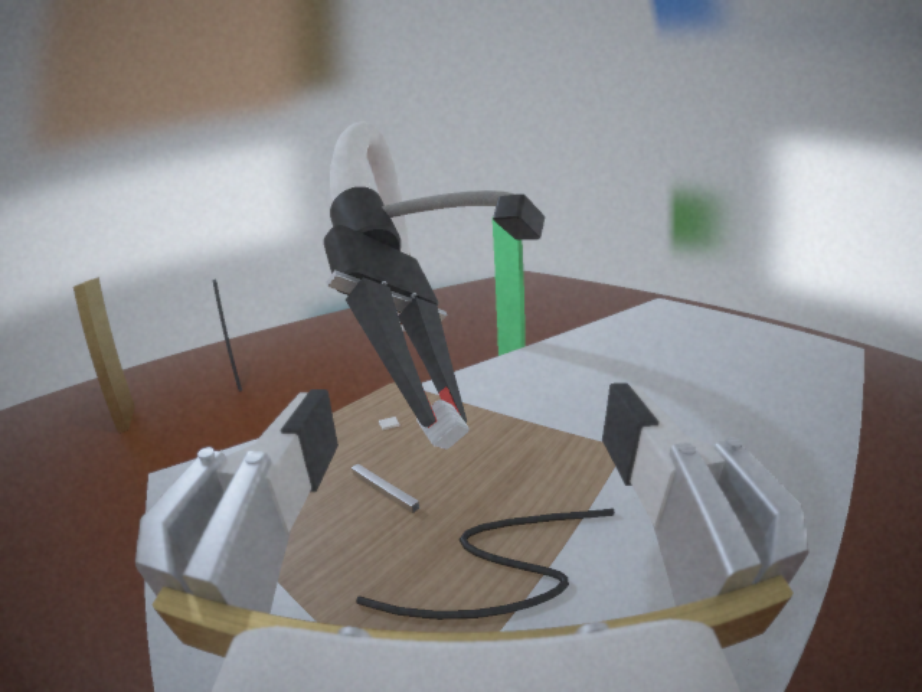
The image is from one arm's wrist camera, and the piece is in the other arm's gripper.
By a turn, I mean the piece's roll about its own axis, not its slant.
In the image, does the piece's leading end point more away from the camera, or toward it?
Toward
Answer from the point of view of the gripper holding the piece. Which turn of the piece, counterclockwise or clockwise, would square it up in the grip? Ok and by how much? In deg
16° clockwise
